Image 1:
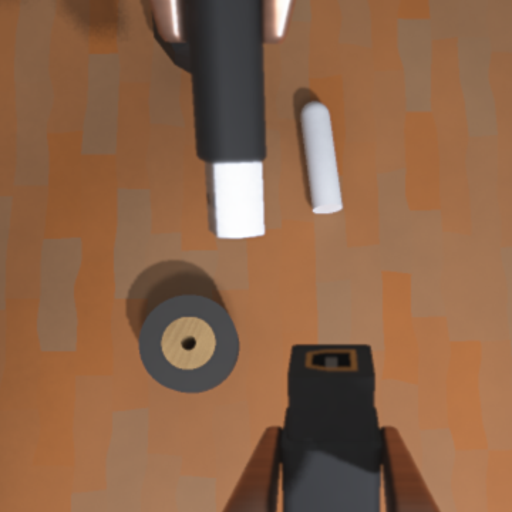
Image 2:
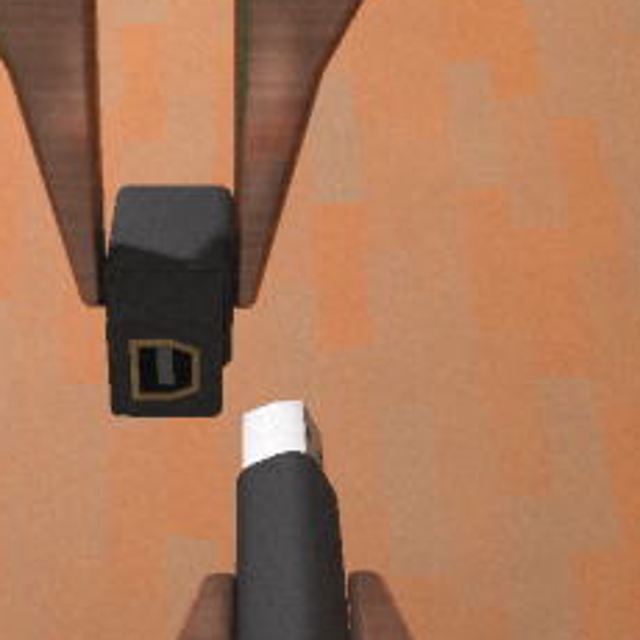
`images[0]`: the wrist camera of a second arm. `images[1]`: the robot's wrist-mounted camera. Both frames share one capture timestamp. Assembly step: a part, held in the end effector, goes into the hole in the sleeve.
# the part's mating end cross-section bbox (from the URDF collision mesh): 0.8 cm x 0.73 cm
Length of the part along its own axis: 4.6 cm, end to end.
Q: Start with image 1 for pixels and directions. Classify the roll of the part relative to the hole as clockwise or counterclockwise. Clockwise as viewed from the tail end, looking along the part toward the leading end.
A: Counterclockwise
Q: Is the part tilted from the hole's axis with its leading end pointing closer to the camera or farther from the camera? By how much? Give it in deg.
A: 2° farther
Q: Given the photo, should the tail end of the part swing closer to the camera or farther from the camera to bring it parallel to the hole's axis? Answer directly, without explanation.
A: Farther
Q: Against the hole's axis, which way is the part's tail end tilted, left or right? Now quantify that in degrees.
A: 0°
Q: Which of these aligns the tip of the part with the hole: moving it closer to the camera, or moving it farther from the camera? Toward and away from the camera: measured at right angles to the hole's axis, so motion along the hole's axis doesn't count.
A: Farther
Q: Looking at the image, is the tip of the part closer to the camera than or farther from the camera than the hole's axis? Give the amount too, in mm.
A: 9.8 mm closer
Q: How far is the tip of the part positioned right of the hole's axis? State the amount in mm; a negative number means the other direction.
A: -16.8
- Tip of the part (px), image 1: (234, 232)
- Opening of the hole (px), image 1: (331, 359)
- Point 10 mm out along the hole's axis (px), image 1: (331, 310)
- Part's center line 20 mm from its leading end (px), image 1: (228, 107)
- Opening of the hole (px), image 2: (165, 369)
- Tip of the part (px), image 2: (284, 427)
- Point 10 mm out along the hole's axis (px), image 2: (161, 412)
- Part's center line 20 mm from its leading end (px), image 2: (289, 536)
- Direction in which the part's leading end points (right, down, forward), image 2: [-0.01, -0.53, 0.85]
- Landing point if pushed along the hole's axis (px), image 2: (278, 305)
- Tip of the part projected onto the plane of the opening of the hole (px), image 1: (241, 383)
